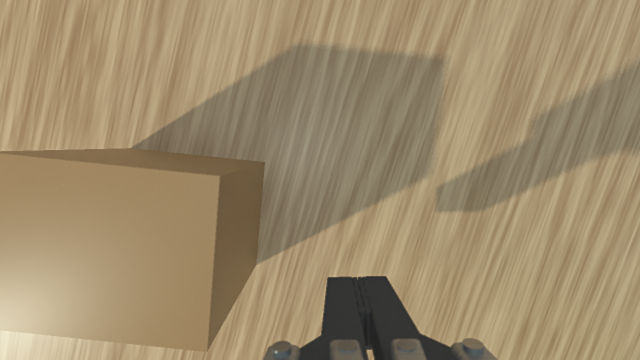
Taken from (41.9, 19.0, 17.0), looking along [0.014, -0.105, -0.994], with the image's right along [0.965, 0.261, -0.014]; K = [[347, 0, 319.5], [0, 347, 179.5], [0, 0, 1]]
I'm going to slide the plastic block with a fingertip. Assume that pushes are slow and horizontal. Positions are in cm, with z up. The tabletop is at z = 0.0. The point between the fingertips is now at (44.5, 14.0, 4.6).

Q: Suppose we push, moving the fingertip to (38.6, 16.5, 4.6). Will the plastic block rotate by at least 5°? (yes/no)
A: yes

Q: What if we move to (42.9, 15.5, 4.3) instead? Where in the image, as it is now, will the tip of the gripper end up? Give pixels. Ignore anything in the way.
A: (323, 241)

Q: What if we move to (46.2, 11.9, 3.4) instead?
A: (380, 337)

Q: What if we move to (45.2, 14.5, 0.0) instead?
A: (364, 249)
